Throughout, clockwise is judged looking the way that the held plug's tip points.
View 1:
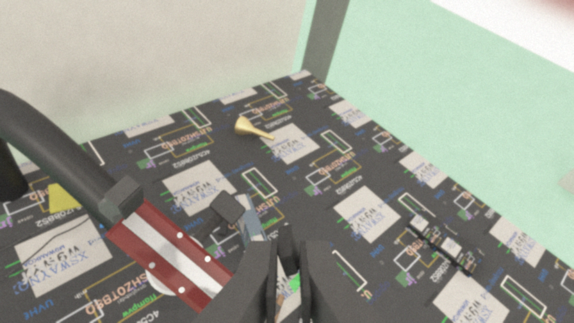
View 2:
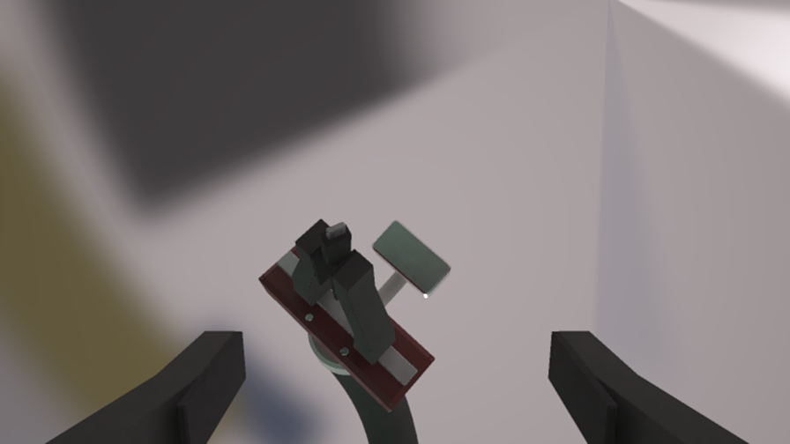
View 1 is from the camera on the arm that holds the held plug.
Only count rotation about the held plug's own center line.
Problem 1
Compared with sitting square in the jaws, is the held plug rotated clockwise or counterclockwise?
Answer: Counterclockwise
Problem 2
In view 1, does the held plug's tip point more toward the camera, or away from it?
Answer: Away
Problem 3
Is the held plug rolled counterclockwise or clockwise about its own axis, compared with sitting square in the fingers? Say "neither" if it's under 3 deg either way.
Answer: Counterclockwise
